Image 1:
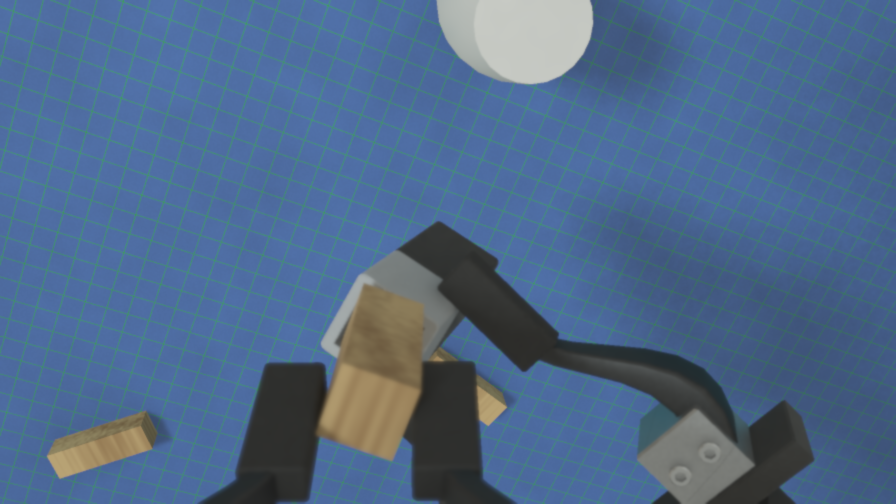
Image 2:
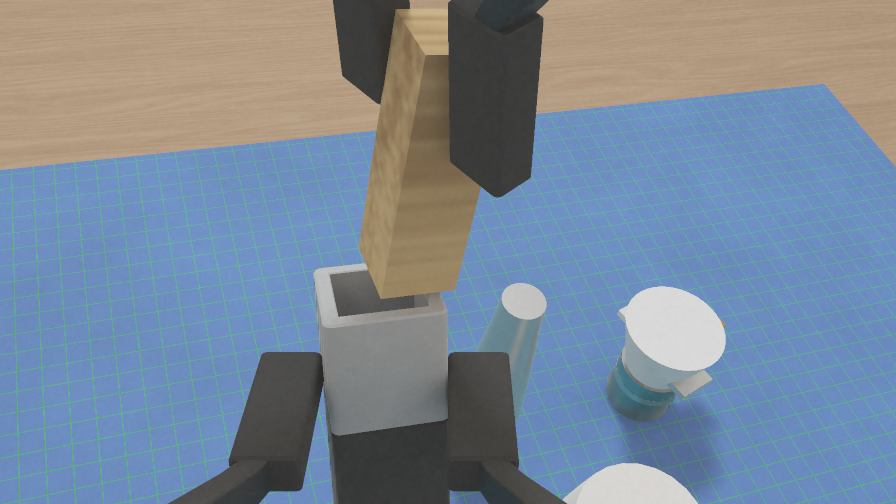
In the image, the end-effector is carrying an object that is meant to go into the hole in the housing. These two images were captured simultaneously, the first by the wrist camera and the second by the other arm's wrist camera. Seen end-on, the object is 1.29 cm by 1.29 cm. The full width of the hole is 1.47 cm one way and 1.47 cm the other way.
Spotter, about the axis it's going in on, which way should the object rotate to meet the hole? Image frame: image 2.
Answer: Clockwise
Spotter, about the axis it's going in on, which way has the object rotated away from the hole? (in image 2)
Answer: Counterclockwise
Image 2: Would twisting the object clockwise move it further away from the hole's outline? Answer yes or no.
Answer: No
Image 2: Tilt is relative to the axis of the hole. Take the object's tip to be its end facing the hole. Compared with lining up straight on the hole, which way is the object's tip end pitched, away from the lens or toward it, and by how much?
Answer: Away from the lens, 14°
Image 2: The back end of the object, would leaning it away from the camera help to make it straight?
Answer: Yes
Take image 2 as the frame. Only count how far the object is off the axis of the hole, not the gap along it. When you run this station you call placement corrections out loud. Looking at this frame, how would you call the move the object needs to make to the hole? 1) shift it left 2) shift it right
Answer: 1
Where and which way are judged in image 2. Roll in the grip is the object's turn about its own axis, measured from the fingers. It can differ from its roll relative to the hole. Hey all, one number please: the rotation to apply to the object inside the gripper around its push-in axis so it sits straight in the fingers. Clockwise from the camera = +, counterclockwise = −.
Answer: -21°
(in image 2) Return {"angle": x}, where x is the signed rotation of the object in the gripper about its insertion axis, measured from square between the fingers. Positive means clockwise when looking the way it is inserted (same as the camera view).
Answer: {"angle": 21}
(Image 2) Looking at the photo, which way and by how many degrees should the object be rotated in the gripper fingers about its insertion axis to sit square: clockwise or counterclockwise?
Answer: counterclockwise, 21°
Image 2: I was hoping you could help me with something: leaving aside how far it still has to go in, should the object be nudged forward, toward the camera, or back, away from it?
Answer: forward
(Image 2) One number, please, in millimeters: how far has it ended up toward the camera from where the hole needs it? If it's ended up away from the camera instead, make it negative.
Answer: -1 mm
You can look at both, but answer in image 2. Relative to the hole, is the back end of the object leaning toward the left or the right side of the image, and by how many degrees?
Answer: Toward the right side, 10 degrees
